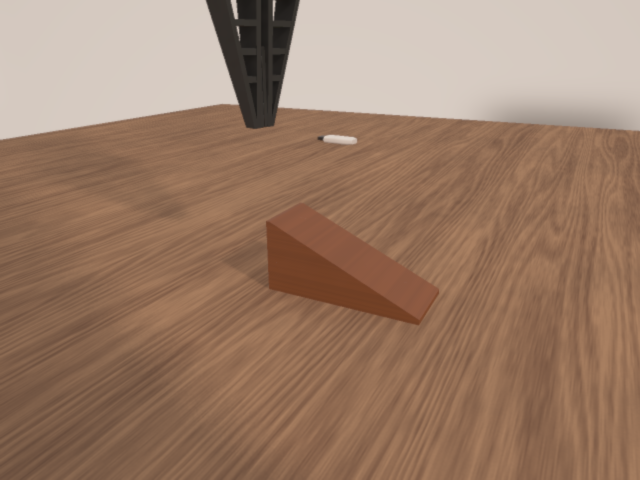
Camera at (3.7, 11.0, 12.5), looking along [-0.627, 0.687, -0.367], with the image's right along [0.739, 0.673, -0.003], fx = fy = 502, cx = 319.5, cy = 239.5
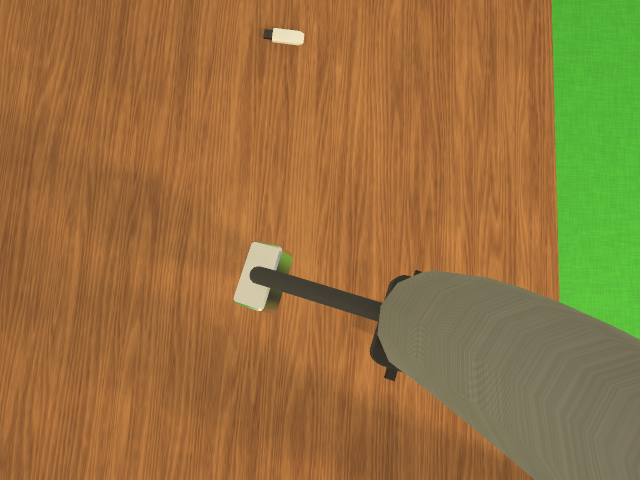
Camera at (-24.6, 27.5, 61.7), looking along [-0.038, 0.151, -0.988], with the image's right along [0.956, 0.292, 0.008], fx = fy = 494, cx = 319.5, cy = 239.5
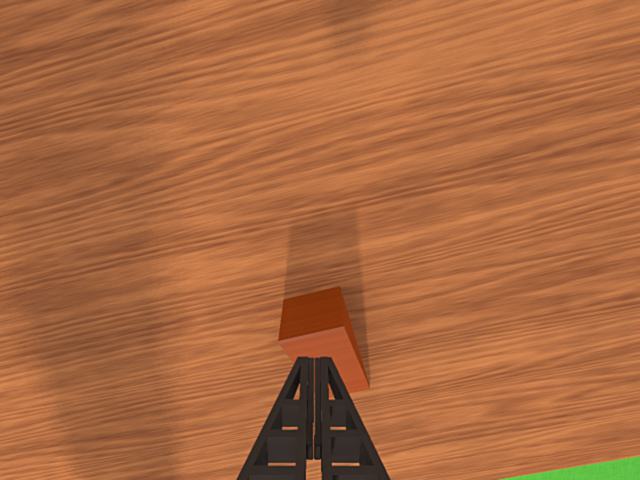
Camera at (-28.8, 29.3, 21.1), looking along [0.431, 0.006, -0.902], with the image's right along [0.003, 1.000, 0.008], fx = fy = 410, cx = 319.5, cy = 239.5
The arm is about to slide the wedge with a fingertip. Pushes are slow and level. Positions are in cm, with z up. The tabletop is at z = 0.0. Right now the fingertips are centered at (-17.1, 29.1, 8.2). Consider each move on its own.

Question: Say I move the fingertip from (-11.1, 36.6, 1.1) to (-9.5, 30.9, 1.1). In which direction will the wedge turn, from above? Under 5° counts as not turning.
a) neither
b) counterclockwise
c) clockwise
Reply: c

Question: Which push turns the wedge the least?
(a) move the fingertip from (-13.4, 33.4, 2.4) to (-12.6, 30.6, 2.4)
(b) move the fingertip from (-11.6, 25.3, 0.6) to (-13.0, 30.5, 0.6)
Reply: (a)

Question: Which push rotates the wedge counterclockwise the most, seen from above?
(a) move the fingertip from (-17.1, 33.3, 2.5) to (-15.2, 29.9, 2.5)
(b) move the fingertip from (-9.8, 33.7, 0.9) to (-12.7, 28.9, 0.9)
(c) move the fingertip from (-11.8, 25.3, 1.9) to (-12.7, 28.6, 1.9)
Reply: (a)
